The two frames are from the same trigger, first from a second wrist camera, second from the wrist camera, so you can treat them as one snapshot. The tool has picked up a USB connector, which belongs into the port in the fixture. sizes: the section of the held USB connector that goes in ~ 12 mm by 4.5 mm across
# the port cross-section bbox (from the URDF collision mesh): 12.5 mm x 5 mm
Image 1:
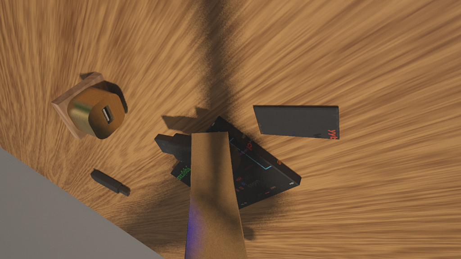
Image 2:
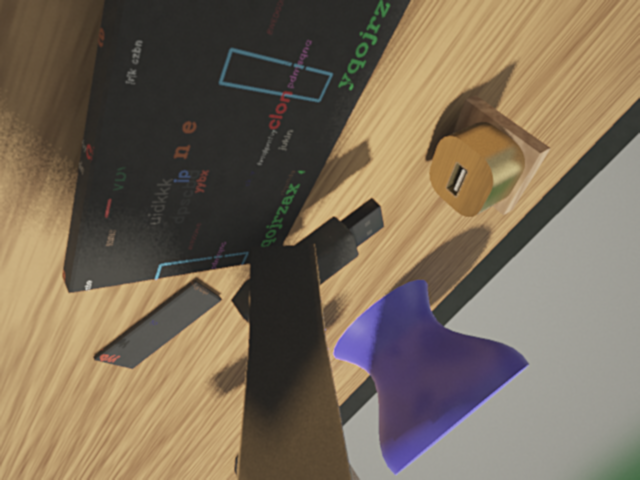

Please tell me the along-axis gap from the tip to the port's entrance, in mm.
37.1

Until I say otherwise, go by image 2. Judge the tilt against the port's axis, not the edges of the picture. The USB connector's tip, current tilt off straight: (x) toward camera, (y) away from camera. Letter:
x

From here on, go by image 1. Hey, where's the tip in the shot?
(160, 143)

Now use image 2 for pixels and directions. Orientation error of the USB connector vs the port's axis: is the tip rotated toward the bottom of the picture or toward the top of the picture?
up

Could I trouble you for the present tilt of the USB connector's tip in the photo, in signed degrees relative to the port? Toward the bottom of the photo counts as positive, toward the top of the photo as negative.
-10°

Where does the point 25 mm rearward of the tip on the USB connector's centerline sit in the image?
(312, 261)

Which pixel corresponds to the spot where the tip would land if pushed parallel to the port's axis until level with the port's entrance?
(464, 168)

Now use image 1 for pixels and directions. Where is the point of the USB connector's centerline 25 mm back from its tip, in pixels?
(194, 150)

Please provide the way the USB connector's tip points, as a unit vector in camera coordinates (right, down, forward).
[-0.88, -0.13, 0.46]

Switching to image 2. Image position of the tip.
(378, 212)

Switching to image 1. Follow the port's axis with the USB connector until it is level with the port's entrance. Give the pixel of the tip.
(110, 123)

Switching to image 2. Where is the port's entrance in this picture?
(456, 180)

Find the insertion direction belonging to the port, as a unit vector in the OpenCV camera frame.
[0.83, -0.42, 0.38]

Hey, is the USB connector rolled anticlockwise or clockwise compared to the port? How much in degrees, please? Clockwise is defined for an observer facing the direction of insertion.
3 degrees anticlockwise

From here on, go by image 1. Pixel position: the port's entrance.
(108, 114)

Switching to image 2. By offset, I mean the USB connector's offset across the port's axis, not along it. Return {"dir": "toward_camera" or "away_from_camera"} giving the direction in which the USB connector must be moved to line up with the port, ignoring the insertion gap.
{"dir": "away_from_camera"}

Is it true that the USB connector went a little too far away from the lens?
No

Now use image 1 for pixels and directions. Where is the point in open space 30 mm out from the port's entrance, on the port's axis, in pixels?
(149, 130)
